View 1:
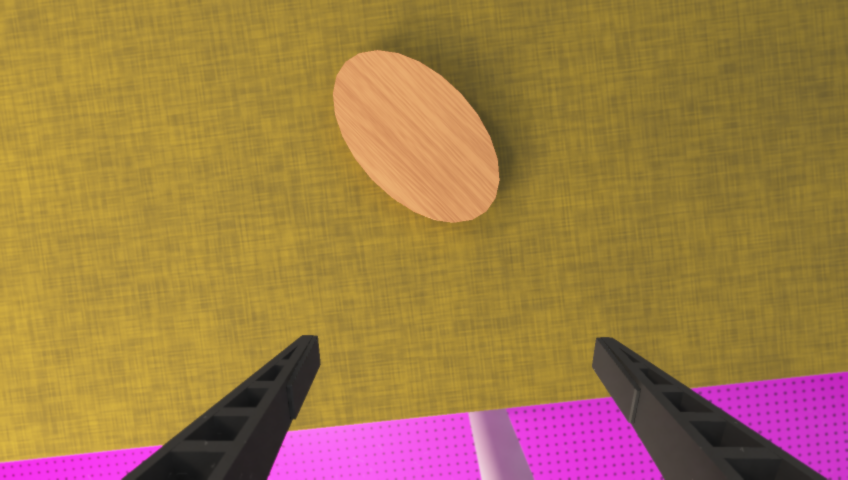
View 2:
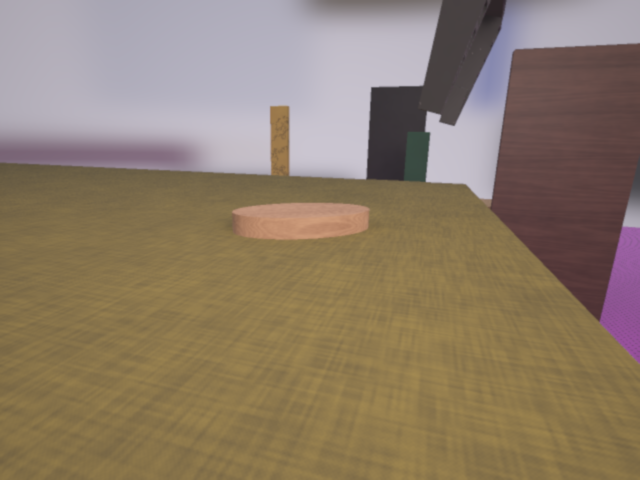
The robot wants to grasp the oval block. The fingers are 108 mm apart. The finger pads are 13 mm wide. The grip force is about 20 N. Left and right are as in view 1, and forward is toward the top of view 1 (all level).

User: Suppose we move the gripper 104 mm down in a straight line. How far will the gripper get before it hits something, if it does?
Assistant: About 88 mm
